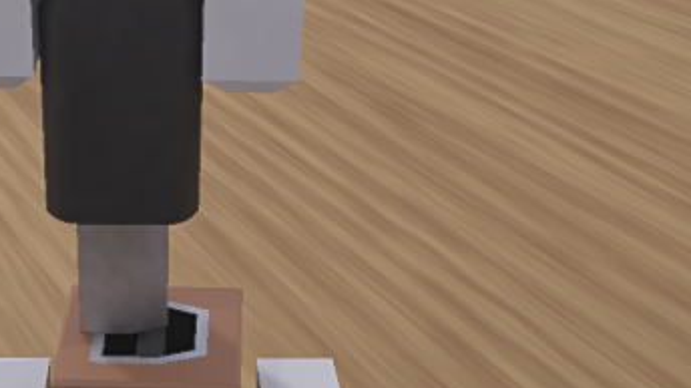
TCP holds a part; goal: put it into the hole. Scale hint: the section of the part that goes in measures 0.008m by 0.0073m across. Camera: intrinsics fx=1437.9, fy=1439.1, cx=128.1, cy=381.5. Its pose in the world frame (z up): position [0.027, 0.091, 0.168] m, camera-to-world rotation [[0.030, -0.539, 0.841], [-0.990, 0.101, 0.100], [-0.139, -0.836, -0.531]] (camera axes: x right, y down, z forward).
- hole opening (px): [151, 331]
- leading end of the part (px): [124, 309]
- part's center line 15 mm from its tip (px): [123, 150]
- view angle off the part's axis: 57°
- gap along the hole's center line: 0.3 mm
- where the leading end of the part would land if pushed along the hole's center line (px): [124, 312]
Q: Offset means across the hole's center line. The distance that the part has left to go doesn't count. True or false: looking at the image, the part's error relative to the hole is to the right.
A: False
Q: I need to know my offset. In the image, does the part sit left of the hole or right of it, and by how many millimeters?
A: Left of it, 2.2 mm
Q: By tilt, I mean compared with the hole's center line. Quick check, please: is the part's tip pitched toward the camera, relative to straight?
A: No
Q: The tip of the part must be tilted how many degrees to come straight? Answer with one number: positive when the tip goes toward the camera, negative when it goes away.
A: +3°
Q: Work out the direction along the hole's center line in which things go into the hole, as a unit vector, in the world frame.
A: [0.02, 0.12, -0.99]
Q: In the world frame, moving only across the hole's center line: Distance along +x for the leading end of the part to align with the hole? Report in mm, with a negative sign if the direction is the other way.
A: -3.0
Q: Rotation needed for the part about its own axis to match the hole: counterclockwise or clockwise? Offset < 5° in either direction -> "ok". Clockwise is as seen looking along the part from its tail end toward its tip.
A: ok
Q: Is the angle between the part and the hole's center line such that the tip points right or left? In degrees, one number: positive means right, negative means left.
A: -1
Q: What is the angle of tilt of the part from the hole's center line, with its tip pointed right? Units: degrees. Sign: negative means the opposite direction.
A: -1
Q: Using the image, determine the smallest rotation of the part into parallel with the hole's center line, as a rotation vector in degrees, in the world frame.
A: [-1, 3, 0]
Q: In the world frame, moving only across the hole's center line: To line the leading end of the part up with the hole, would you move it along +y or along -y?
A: -y
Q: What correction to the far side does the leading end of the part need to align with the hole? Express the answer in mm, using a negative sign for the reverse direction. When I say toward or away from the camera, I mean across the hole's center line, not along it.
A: -3.1
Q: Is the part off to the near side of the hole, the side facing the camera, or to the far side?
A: far
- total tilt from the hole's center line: 3°
